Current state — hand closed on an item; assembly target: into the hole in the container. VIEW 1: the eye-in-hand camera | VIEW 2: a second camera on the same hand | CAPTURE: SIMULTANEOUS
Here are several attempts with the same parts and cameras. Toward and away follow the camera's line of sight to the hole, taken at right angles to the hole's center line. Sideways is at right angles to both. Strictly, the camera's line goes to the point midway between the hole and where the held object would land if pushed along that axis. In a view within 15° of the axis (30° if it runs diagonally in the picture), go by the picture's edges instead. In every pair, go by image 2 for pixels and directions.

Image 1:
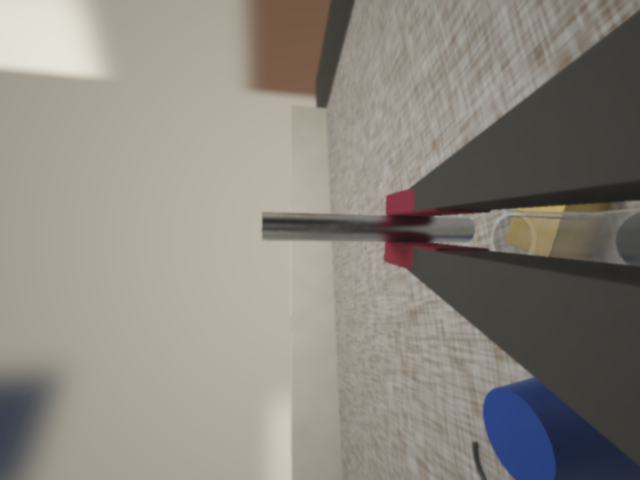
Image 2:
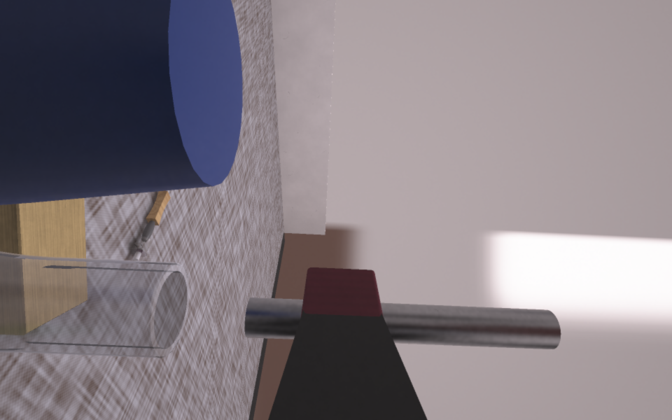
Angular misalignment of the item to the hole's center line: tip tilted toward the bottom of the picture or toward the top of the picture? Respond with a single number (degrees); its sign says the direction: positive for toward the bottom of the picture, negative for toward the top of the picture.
0
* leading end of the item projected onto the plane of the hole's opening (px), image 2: (176, 314)
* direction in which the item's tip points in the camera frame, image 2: [-1.00, -0.05, -0.02]
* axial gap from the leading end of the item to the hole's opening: 18 mm

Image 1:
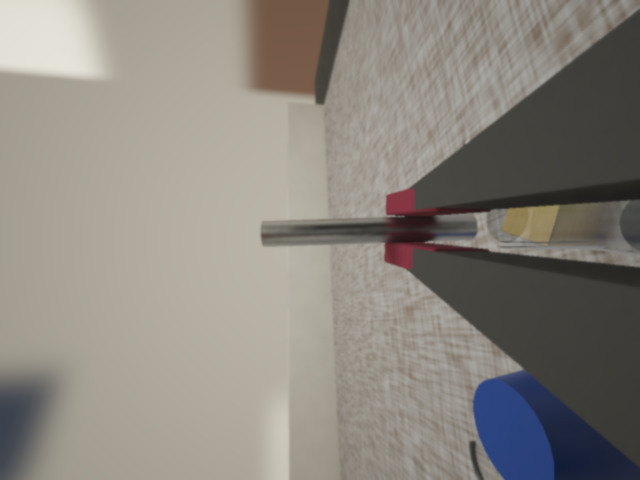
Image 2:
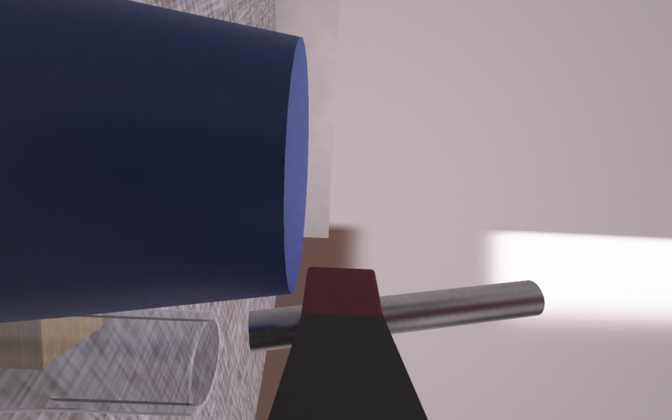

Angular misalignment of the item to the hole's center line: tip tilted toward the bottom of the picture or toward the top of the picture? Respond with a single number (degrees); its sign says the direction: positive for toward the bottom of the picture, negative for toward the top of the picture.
9
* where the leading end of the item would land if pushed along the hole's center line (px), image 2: (213, 329)
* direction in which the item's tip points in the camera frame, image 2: [-0.98, 0.07, -0.16]
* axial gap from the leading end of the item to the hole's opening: 9 mm

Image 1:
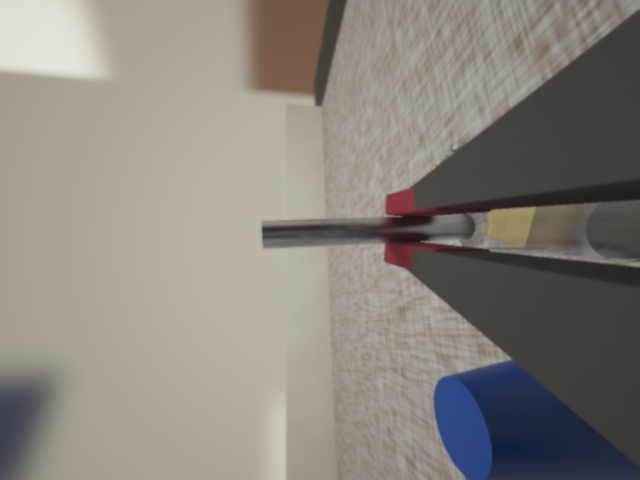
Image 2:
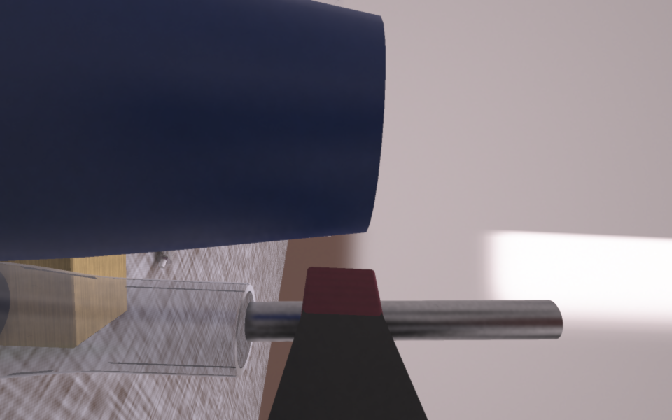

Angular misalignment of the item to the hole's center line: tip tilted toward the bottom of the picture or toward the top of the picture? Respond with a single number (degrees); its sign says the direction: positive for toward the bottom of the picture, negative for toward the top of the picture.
3
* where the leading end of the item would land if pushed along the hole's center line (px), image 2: (247, 321)
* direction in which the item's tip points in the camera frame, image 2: [-1.00, 0.01, 0.00]
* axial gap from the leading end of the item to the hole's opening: 0 mm

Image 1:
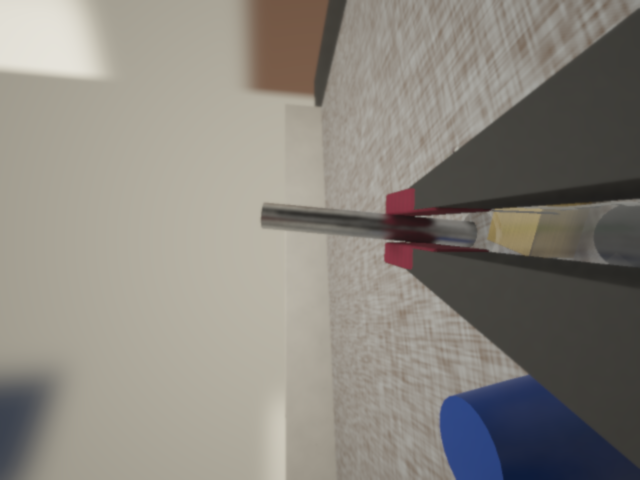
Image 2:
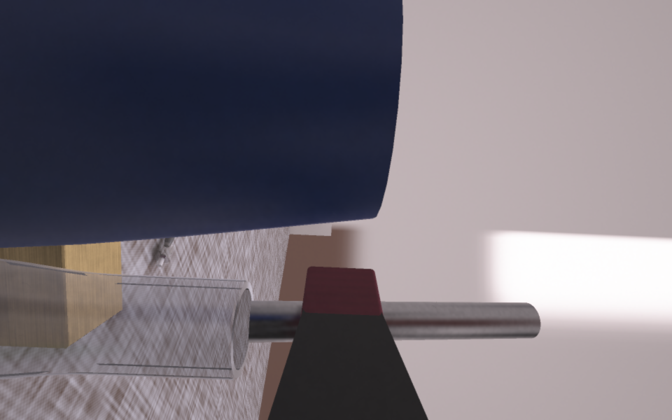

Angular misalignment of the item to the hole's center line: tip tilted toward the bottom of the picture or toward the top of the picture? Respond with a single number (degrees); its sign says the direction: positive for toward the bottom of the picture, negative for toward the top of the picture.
3
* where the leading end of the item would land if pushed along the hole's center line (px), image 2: (245, 321)
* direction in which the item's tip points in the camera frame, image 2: [-0.98, -0.06, -0.19]
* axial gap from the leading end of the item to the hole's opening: 1 mm
